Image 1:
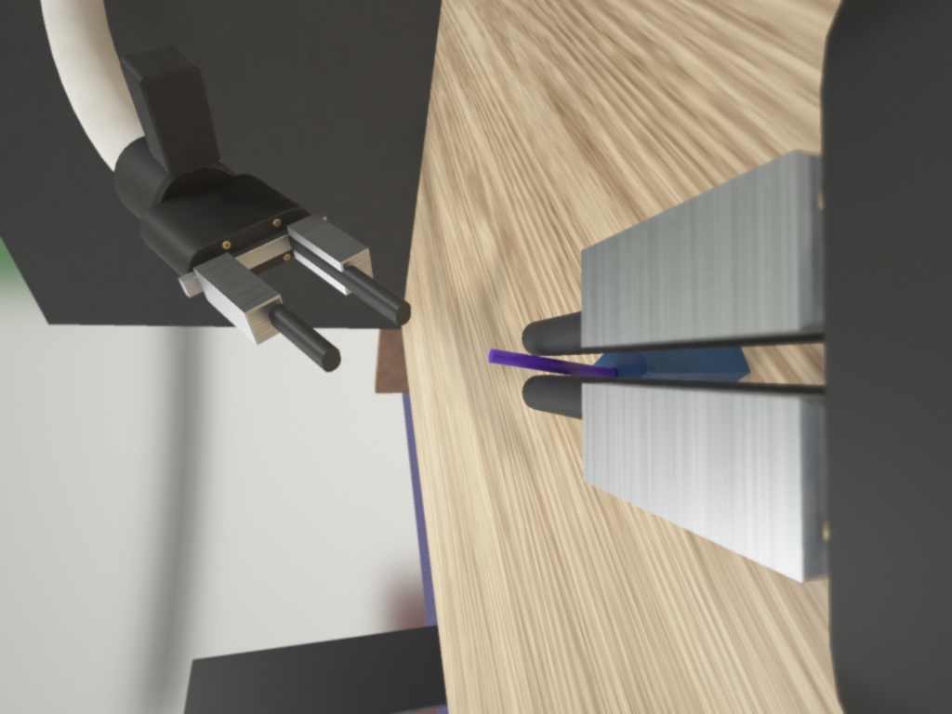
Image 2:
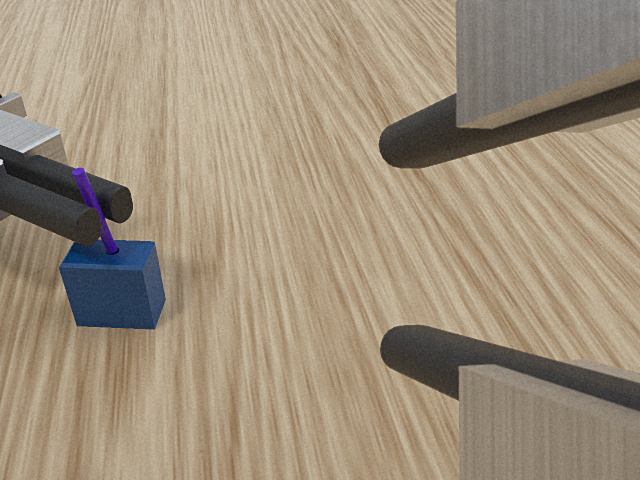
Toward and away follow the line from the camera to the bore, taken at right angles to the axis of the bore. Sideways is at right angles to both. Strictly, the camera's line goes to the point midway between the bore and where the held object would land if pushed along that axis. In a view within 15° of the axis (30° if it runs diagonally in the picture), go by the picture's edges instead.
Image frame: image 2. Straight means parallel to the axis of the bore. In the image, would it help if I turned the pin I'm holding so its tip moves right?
No

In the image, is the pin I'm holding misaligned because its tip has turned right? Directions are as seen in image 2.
Yes

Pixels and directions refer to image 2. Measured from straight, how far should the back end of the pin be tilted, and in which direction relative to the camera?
5°, away from the camera
